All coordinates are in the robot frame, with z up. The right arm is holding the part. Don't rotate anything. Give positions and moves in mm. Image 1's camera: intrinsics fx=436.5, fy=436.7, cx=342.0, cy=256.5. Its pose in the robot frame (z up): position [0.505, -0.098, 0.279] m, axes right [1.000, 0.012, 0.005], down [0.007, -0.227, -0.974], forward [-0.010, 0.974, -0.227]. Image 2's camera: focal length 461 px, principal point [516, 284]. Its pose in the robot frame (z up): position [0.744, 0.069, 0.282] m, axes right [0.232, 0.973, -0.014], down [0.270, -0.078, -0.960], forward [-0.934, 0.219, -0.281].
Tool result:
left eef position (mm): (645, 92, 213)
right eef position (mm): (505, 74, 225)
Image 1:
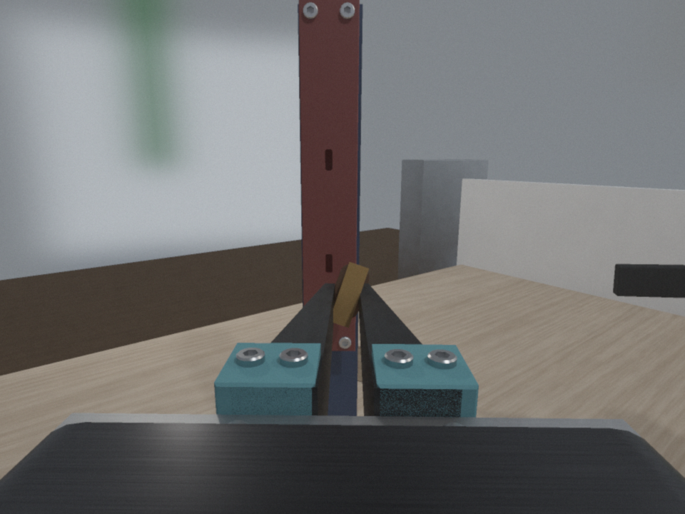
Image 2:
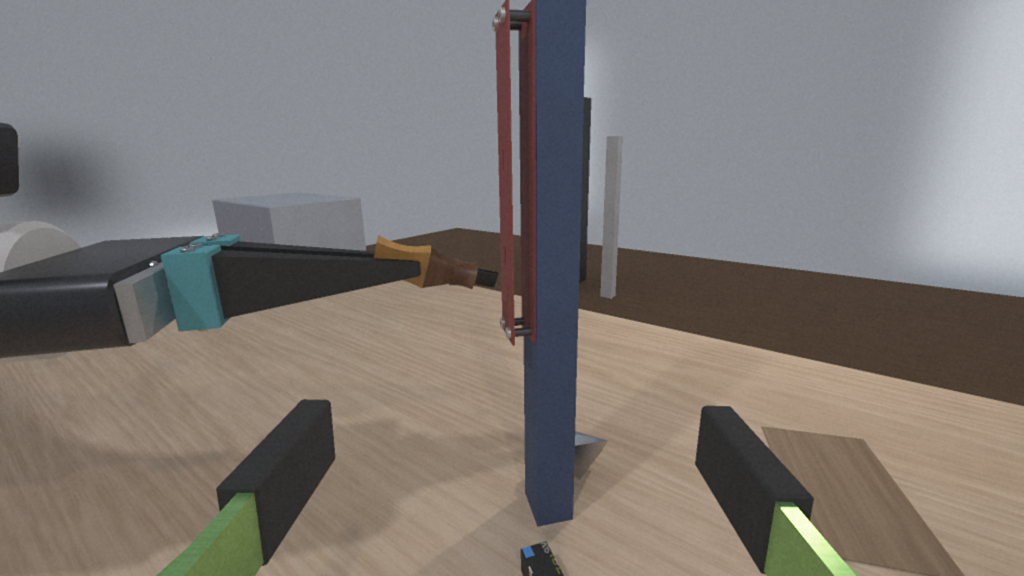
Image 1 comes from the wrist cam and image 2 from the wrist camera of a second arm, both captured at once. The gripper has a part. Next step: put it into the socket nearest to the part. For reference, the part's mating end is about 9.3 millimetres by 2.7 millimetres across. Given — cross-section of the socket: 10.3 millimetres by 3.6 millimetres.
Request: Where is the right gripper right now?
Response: (505, 74, 225)
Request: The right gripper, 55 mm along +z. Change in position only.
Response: (0, 0, 55)
